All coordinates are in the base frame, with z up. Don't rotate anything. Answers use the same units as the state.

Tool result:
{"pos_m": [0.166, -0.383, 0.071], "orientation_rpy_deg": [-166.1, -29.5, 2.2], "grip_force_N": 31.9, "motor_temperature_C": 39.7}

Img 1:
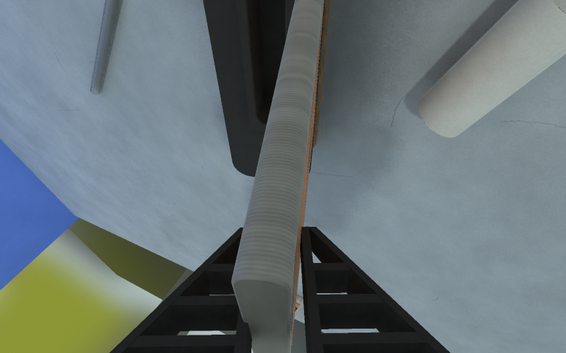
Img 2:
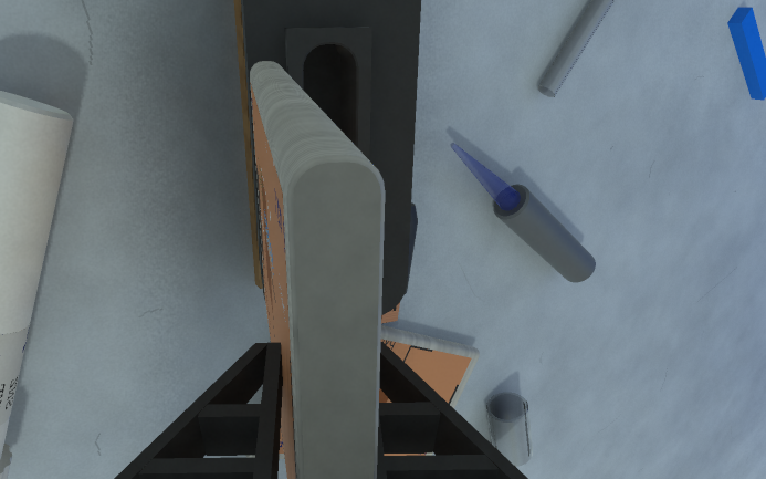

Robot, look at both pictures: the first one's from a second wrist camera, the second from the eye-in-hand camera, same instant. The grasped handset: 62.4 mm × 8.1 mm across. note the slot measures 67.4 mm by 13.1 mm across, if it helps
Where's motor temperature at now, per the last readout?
39.7 C
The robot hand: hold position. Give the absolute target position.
[0.166, -0.383, 0.071]
